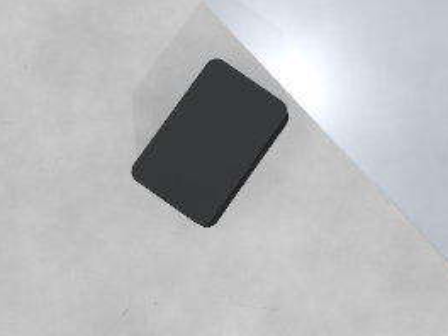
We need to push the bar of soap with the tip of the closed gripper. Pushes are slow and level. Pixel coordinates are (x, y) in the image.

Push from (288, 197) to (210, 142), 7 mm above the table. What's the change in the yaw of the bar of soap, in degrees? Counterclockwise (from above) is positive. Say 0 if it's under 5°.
0
